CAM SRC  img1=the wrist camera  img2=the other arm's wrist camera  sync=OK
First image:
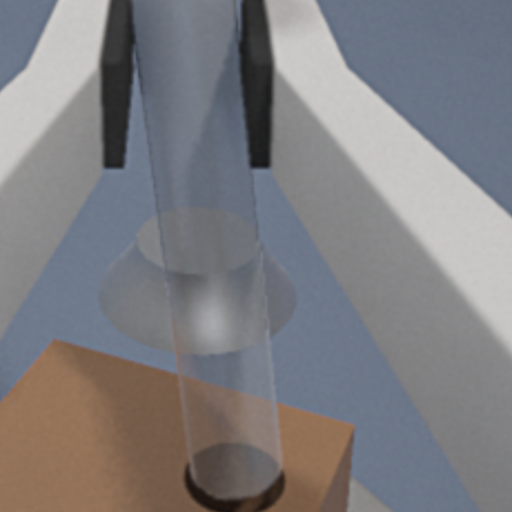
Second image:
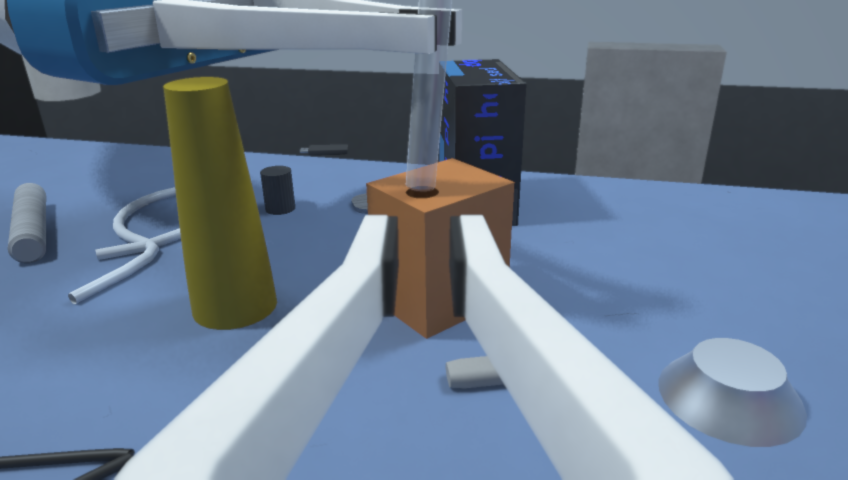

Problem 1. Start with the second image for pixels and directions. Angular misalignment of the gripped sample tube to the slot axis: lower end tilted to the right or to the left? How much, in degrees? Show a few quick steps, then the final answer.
Lower end at [420, 187]
50 mm back along its center line: [429, 70]
If it were straight, that would be at [418, 72]
The difference has a component of 11.6 px to the right
At about 2.45 px/mm, that's 11.6 / 2.45 = 4.7 mm
Its tail end leans asin(4.7 / 50) = 5° that way, so its lower end points to the left
Answer: left, 5°

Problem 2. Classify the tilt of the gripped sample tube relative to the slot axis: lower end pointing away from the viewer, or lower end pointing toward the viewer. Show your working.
Lower end at [420, 187]
50 mm back along its center line: [429, 70]
If it were straight, that would be at [418, 72]
The difference has a component of 2.3 px away from the viewer
At about 0.51 px/mm, that's 2.3 / 0.51 = 4.5 mm
Its tail end leans asin(4.5 / 50) = 5° that way, so its lower end points toward the viewer
Answer: toward
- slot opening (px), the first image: [234, 478]
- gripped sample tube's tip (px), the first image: [236, 470]
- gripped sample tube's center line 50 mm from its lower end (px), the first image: [200, 157]
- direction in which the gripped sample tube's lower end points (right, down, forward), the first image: [0.11, 0.93, 0.34]
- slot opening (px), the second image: [422, 192]
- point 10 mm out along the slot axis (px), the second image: [421, 170]
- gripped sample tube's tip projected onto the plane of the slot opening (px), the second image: [420, 191]
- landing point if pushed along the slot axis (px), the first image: [236, 482]

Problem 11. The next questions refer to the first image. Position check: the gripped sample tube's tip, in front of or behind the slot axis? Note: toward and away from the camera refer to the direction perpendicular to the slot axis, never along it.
in front

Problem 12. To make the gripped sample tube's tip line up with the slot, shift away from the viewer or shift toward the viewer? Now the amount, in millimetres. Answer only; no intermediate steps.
away, 0.8 mm
